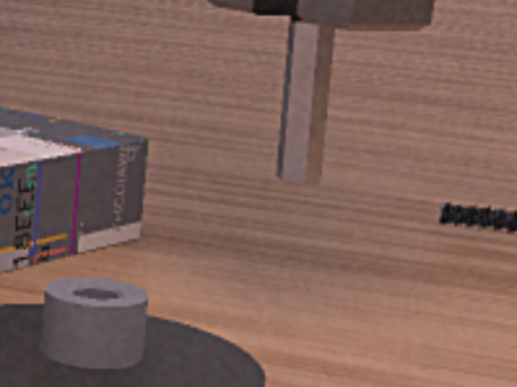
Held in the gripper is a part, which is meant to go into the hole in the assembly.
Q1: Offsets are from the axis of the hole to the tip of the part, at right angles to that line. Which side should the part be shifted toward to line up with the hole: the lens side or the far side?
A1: the lens side
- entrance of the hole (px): [96, 291]
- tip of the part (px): [298, 180]
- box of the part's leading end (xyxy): [279, 176, 316, 185]
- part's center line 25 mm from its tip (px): [310, 41]
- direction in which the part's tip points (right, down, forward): [-0.02, 0.96, 0.29]
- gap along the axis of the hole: 15 mm
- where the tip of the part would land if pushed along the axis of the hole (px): [288, 263]
